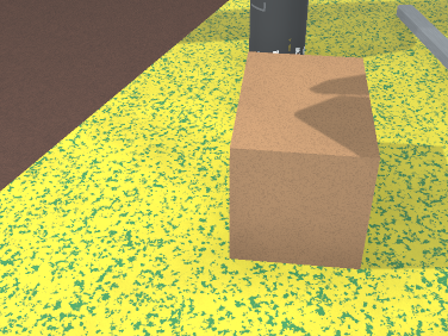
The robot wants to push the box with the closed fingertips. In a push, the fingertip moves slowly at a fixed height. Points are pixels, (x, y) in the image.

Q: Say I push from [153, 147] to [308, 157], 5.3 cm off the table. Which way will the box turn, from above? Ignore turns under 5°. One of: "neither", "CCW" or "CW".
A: CCW
